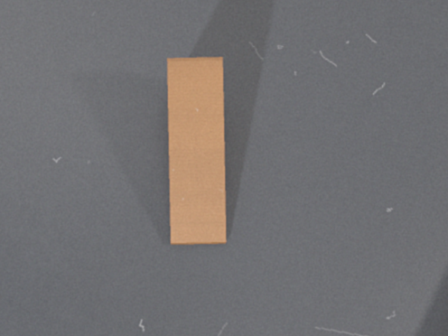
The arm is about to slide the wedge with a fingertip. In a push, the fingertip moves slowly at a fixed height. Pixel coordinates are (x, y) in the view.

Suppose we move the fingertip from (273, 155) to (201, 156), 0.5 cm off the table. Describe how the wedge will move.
It slides, and turns clockwise by about 25° (seen from above).
